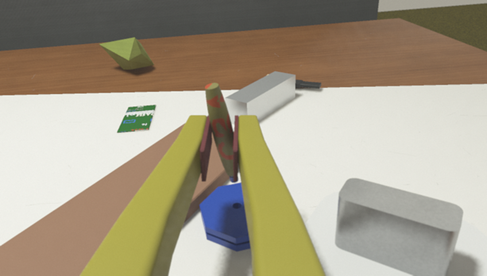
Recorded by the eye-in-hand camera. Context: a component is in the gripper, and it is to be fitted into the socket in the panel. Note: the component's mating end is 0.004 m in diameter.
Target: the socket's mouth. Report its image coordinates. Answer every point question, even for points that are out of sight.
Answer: [236, 205]
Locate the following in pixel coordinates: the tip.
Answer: [234, 180]
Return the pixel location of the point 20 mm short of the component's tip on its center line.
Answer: [226, 144]
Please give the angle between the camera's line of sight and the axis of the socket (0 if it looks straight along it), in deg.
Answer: 51
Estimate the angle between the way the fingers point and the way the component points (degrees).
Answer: 83
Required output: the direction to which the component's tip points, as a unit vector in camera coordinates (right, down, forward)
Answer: [0.18, 0.83, 0.53]
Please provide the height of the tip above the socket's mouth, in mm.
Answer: 16
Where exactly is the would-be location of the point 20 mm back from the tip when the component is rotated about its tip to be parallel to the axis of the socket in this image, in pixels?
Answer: [231, 142]
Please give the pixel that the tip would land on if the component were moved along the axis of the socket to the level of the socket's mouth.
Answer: [236, 207]
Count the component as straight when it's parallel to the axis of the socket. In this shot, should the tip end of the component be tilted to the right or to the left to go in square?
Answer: It should be tilted to the left.
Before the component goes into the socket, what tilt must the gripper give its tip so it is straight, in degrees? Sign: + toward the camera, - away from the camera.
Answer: +4°
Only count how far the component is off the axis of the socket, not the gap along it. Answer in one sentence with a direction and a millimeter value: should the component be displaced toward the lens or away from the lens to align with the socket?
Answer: It should be displaced 1 mm away from the lens.
